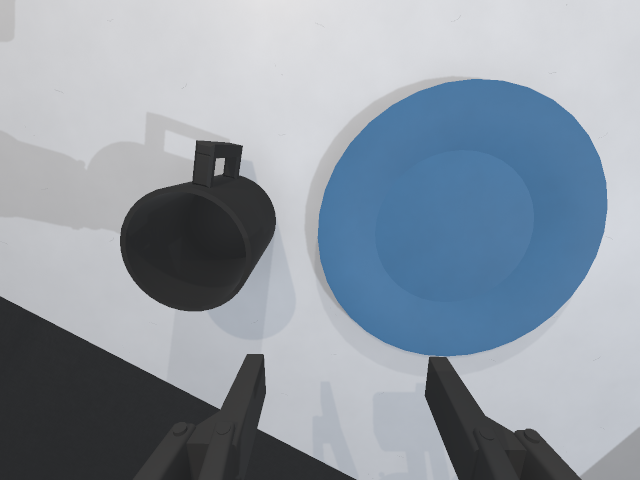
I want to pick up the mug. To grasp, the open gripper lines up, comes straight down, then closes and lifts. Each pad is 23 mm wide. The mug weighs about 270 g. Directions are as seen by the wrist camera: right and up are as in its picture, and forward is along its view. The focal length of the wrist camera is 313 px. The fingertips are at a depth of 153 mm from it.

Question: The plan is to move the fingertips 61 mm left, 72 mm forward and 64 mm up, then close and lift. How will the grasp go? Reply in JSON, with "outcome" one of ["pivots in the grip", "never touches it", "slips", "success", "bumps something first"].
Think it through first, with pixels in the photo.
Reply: Open fingertips: (198, 243) and (307, 244)
Their height above the table: 79 mm
Way in: clear.
The fingers overlap it by 23 mm from their tips.
Width at the pads: 5 mm
Once gripped, the pads press on it about 5° from head-on.
Weight: about 270 g
Center of mass: (217, 223), 40 mm horizontally from the middle of where it's gripped
The pads can hold that.
Answer: {"outcome": "success"}

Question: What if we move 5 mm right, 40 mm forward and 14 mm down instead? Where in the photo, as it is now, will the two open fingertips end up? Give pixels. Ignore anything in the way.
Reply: (283, 368) and (412, 370)
